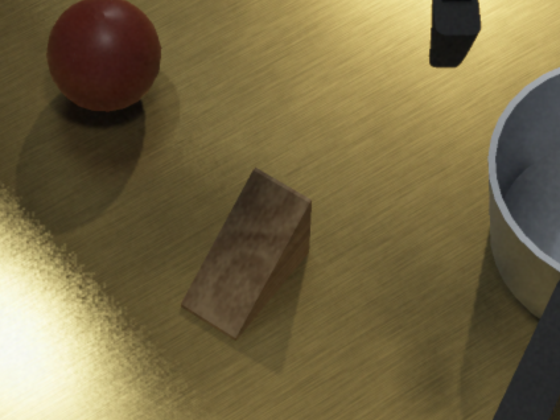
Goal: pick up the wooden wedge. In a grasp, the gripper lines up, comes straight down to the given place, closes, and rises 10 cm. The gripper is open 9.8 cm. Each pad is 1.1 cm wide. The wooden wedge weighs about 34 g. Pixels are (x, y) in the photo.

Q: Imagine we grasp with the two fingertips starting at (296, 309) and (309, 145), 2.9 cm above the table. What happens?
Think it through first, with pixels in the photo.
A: Way in: clear.
The fingers overlap it by 1.9 cm from their tips.
They meet a corner or a slope.
That's too steep for friction to hold.
Answer: It slips out as the fingers close.
